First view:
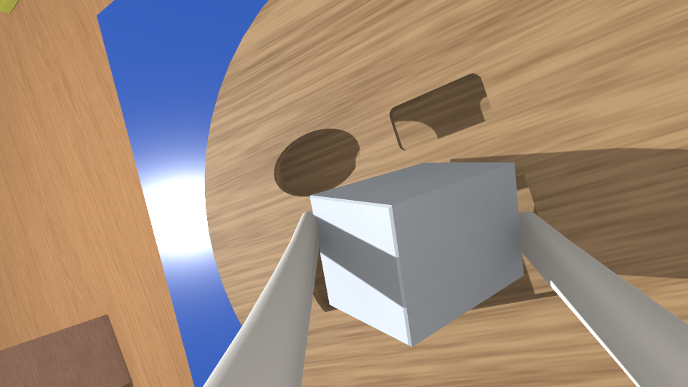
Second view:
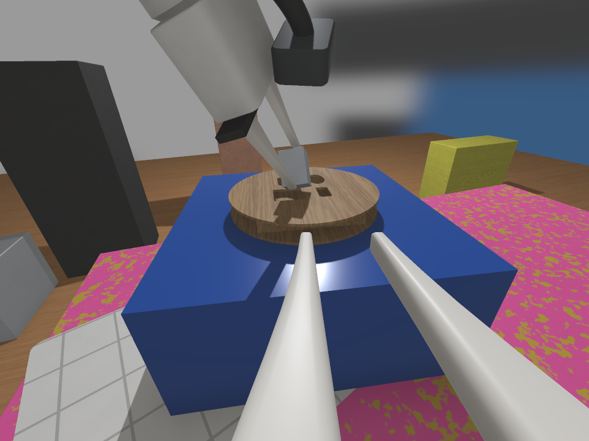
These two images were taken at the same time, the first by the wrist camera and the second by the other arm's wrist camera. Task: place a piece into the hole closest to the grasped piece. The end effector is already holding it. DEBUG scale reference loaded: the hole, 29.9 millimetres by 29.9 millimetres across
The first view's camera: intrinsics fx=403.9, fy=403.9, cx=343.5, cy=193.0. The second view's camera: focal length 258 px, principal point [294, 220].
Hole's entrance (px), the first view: [482, 248]
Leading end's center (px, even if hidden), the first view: [470, 213]
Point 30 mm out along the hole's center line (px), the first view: [458, 277]
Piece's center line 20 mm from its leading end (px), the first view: [412, 239]
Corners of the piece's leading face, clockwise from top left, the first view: [426, 163], [513, 163], [522, 272], [437, 252]
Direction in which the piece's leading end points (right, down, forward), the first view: [0.80, -0.24, 0.56]
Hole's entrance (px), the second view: [288, 194]
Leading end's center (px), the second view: [297, 186]
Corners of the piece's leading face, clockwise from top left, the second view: [282, 187], [307, 183], [311, 186], [288, 189]
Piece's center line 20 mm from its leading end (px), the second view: [294, 167]
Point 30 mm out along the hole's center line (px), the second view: [286, 165]
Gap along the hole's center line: 7.9 mm
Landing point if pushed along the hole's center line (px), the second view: [297, 194]
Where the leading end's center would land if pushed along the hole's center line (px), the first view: [476, 210]
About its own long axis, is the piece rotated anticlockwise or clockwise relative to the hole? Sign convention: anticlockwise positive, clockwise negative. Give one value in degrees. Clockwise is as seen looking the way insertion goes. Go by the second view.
-16
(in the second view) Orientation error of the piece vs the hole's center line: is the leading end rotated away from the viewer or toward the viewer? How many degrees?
29° toward
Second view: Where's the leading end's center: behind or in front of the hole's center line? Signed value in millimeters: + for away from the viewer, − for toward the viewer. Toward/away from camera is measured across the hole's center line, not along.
-0.5
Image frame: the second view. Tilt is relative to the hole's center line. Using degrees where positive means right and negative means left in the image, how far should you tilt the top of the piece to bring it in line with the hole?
5°
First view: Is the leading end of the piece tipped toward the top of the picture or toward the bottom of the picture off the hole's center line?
Up
